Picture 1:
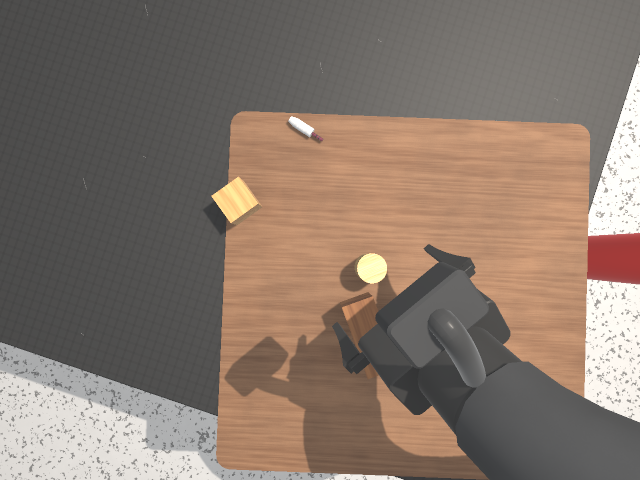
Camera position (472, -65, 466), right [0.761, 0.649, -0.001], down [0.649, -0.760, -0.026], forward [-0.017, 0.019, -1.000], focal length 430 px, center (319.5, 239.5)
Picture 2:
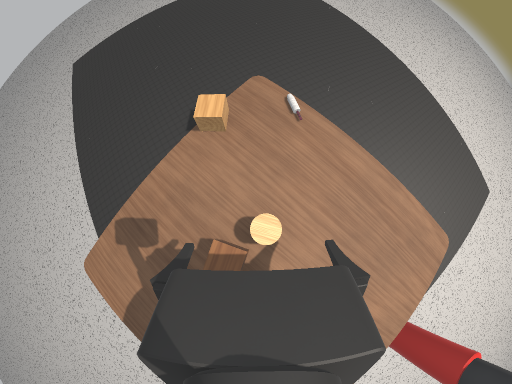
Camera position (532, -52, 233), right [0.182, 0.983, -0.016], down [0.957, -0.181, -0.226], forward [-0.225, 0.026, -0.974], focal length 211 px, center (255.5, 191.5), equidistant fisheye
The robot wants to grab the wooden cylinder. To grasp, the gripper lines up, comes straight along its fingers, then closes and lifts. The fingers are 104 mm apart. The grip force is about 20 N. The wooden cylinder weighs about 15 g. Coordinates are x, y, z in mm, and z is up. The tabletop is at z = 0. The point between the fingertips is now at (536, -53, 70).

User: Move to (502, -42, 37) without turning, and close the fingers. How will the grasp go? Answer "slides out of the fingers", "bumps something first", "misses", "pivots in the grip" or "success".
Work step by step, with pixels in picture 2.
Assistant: Open fingertips: (210, 207) and (318, 205)
Their height above the table: 37 mm
Way in: clear.
Between the pads: nothing. They close 4 mm to the side of it.
Answer: misses

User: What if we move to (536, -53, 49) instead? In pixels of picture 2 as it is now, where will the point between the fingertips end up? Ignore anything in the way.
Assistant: (259, 244)

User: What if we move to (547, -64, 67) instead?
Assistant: (247, 261)

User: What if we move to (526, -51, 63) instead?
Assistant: (259, 232)

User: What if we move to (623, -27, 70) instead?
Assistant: (309, 338)

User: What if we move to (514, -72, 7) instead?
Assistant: (237, 227)
